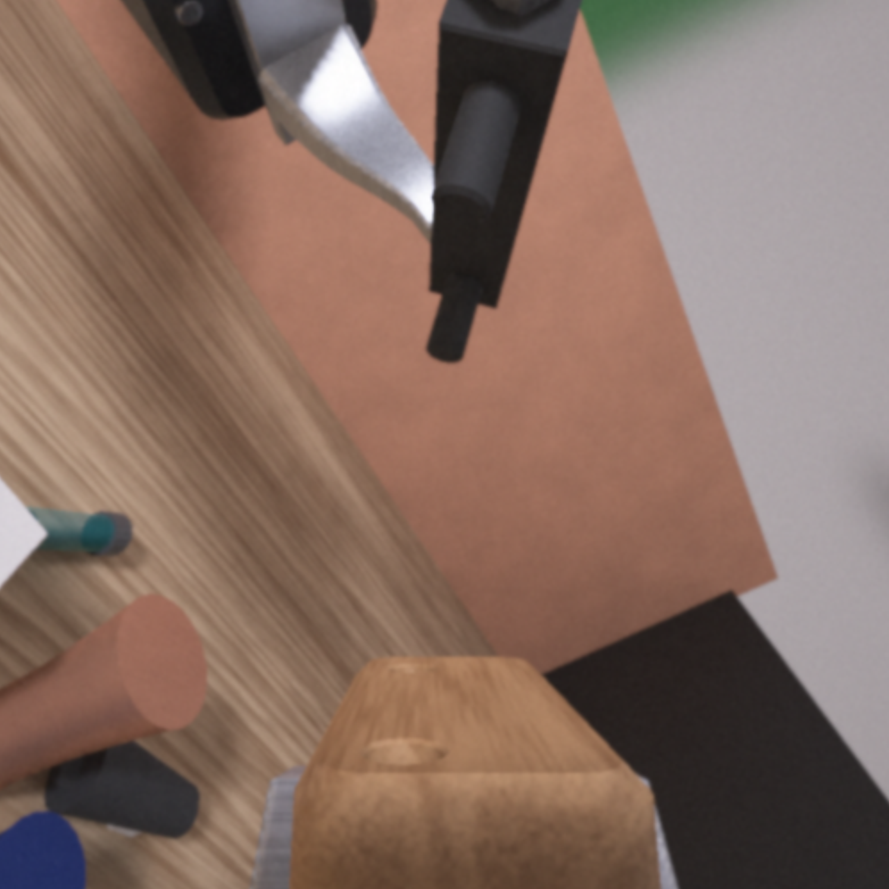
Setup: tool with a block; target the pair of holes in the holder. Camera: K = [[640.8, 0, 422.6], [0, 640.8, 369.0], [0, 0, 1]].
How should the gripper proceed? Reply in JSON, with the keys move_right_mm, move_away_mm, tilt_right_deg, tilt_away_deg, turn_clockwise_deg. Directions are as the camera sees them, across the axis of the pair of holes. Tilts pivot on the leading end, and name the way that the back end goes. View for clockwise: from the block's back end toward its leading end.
{"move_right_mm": -5.1, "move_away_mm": 6.8, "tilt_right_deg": -16, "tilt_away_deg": -4, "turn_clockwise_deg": 0}
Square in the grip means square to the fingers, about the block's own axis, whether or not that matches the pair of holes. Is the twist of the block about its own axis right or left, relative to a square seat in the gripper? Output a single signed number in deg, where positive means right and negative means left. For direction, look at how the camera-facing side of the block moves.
0
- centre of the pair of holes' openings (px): [409, 698]
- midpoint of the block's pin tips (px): [449, 300]
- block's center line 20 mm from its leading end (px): [486, 176]
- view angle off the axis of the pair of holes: 79 deg
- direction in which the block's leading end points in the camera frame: [-0.27, 0.91, -0.32]
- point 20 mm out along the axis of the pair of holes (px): [410, 527]
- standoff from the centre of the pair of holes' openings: 48.5 mm
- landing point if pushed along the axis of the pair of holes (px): [454, 712]
